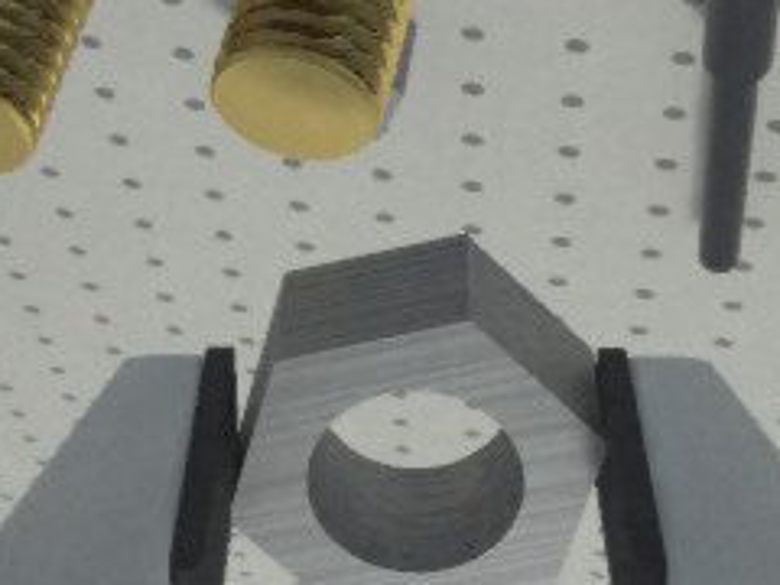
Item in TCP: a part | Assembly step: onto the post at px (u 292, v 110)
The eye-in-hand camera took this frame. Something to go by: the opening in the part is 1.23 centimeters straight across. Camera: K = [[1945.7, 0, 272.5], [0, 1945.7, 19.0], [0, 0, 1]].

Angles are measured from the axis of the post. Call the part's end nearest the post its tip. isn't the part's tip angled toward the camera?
no
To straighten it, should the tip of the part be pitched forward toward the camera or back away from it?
The tip should be pitched forward toward the camera.
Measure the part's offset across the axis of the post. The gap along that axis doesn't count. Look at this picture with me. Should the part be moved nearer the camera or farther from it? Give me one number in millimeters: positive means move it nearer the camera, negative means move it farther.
+2 mm
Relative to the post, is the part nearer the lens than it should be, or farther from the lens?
Farther
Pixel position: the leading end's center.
(414, 384)
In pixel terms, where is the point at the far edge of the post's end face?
(282, 159)
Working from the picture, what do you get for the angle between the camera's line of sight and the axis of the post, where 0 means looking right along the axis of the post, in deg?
54 degrees
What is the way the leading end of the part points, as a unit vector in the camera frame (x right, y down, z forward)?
[0.06, -0.38, 0.92]
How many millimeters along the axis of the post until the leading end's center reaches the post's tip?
16 mm
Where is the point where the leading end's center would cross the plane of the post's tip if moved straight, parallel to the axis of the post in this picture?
(461, 176)
